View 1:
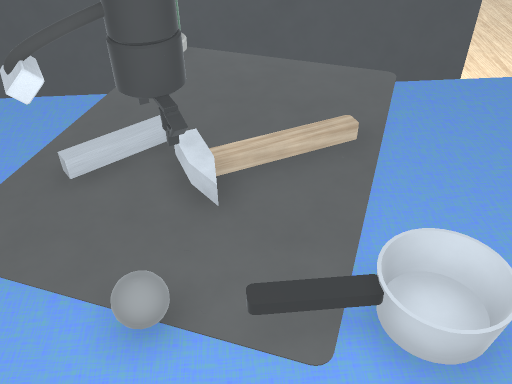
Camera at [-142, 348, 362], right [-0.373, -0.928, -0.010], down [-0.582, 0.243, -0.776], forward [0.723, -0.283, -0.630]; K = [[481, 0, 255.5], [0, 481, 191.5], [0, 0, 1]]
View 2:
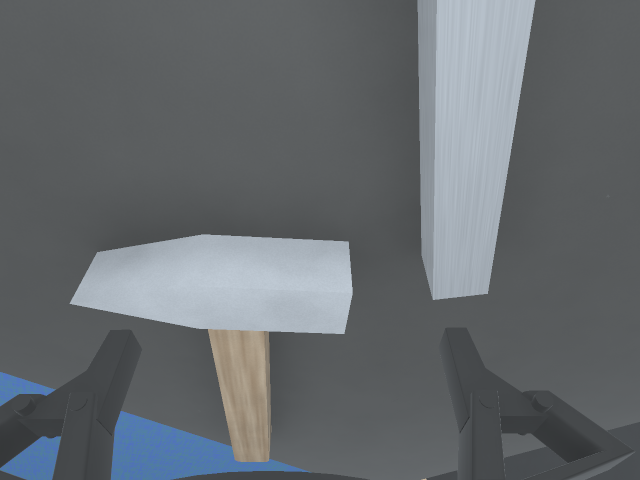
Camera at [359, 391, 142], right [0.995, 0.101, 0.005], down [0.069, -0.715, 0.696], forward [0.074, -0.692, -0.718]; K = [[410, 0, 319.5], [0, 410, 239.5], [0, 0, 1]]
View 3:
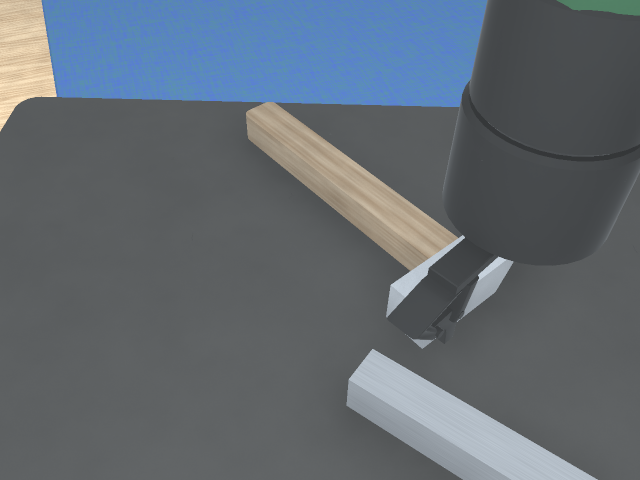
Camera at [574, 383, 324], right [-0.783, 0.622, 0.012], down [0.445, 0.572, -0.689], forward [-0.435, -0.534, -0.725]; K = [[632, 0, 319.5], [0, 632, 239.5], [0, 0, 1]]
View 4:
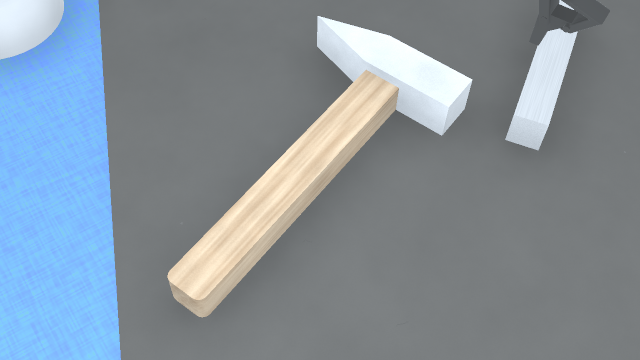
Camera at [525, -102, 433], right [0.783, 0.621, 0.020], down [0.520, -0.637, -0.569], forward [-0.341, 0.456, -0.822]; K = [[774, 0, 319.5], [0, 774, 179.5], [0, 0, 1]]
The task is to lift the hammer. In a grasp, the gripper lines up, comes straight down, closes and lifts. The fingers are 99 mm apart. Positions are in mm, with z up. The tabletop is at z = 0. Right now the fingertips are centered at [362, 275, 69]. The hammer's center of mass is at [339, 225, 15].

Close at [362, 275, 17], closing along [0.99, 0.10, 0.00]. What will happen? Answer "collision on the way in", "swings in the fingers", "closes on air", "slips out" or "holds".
collision on the way in
